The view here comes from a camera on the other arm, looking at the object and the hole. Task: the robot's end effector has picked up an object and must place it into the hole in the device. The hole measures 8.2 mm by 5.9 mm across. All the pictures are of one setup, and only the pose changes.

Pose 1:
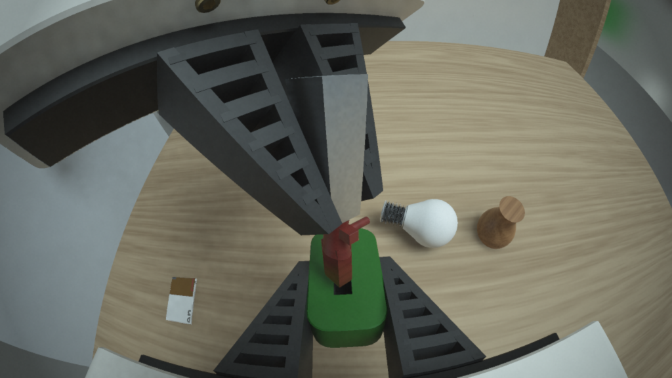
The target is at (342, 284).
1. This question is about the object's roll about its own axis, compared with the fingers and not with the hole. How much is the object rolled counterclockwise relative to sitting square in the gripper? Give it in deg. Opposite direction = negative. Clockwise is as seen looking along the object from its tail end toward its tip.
-8
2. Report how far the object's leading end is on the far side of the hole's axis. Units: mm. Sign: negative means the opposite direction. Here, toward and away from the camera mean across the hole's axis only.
-0.6

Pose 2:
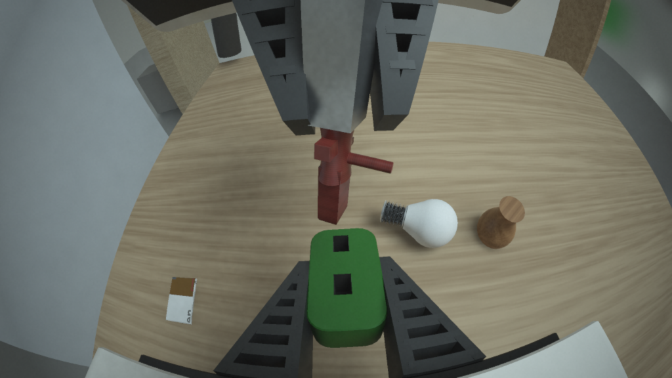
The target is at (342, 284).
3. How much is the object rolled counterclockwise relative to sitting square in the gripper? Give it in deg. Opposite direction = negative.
-22
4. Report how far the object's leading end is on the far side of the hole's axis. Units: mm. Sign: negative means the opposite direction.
+1.3

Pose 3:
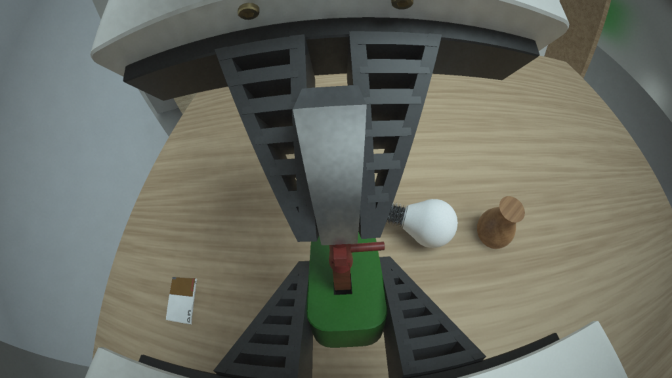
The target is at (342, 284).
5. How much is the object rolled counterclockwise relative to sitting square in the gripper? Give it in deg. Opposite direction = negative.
0
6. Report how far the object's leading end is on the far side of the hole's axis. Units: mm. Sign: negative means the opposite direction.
0.0

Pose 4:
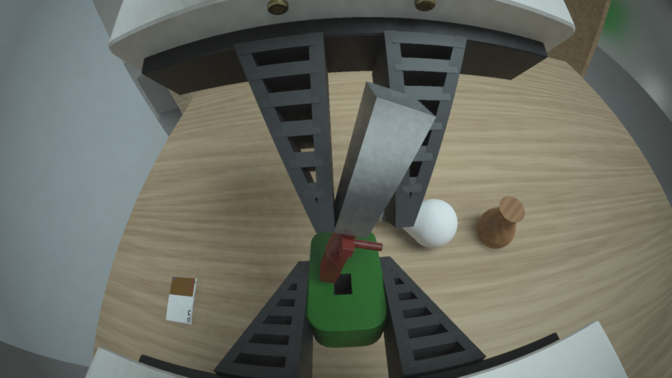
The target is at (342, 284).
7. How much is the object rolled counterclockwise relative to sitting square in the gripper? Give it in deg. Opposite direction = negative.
0
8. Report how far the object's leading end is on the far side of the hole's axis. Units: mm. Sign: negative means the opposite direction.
+2.6

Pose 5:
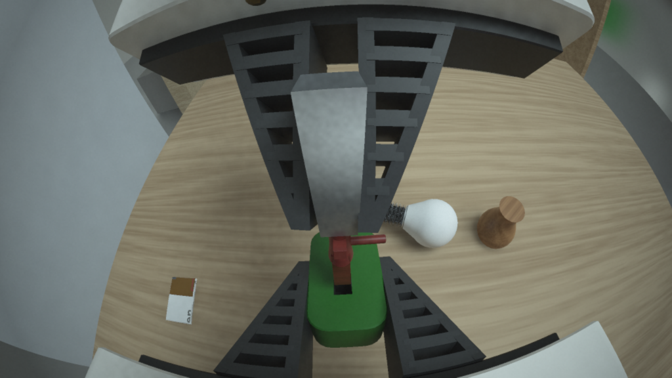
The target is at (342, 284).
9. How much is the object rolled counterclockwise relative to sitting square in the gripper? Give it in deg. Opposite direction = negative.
+7
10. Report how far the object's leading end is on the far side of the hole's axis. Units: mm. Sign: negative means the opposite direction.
0.0

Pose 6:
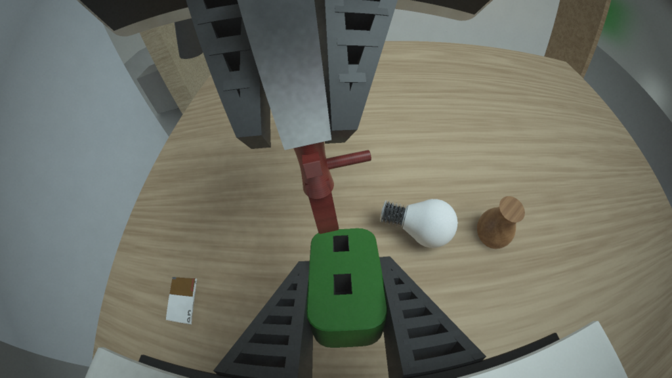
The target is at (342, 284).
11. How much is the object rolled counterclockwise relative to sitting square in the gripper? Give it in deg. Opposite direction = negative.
0

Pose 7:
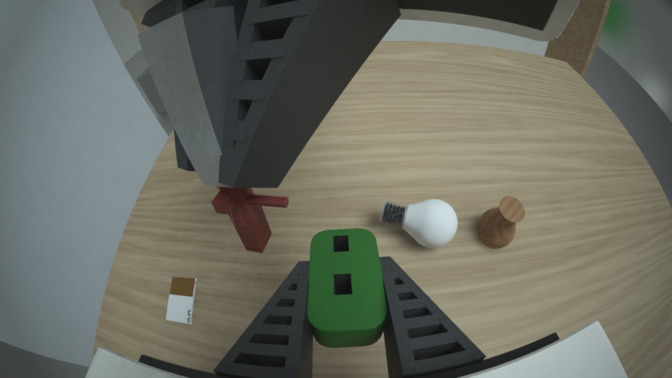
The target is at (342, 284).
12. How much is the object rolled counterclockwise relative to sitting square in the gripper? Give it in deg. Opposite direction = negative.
+15
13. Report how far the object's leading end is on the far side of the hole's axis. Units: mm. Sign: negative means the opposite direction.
+6.1

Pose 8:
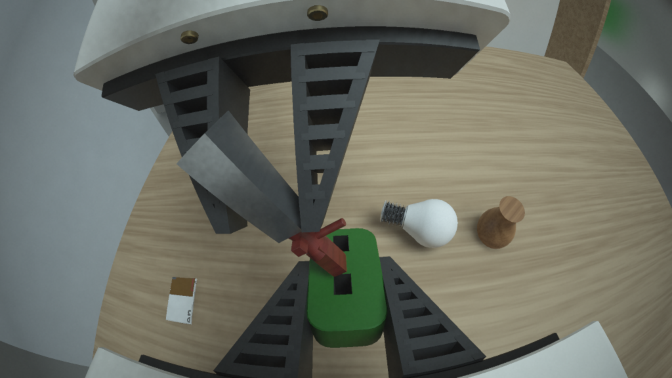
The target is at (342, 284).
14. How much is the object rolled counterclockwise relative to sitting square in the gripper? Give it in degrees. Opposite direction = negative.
0
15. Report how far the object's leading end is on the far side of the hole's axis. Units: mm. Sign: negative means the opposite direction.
+5.4
